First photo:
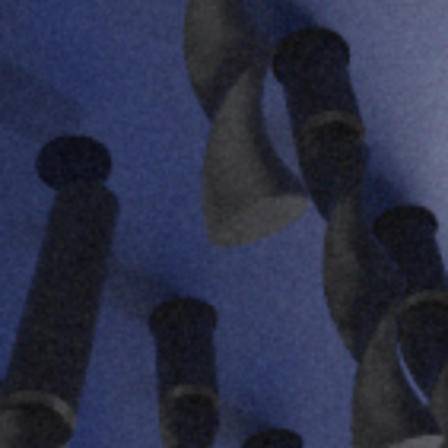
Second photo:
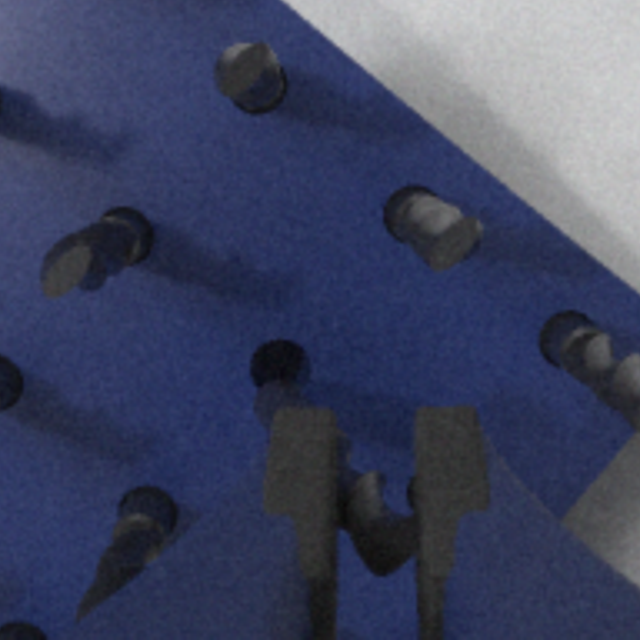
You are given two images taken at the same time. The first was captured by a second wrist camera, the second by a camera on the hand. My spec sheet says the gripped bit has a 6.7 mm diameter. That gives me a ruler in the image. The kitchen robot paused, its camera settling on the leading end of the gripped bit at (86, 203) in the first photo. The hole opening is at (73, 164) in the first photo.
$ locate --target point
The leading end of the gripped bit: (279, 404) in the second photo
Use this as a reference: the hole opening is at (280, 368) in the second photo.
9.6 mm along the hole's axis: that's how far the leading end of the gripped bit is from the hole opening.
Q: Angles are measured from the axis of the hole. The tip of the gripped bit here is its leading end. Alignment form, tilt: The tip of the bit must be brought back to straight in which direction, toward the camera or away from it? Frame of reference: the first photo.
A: The tip must be brought back 3° toward the camera.
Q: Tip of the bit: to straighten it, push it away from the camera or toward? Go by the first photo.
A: Toward
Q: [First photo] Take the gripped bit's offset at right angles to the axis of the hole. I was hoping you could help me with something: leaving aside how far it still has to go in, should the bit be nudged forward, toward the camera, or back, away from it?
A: back
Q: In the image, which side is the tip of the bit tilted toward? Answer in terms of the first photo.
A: Right
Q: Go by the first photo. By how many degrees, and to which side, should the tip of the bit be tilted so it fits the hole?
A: 8° to the left
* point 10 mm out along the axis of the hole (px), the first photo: (73, 228)
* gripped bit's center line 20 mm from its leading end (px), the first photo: (54, 341)
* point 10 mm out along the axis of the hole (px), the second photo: (279, 381)
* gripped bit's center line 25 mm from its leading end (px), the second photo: (313, 444)
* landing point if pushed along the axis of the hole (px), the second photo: (279, 391)
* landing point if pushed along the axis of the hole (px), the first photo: (86, 142)
